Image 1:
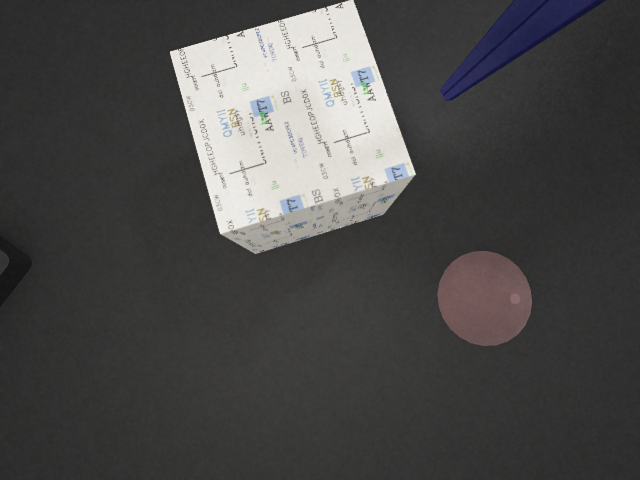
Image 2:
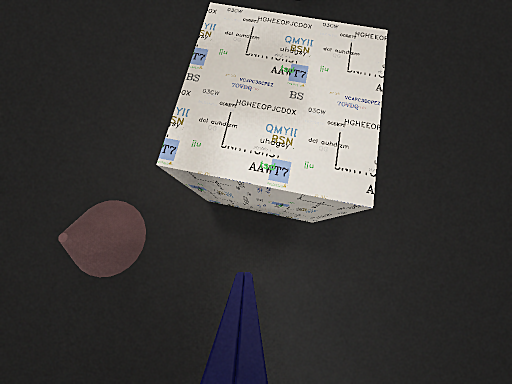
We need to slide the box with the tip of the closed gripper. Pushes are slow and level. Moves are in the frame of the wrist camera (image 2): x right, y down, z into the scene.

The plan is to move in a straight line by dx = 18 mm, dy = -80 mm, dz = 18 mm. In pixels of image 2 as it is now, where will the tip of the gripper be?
[273, 136]

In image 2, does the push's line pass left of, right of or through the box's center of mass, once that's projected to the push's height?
Through it

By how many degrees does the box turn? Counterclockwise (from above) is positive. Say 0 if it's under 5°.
0
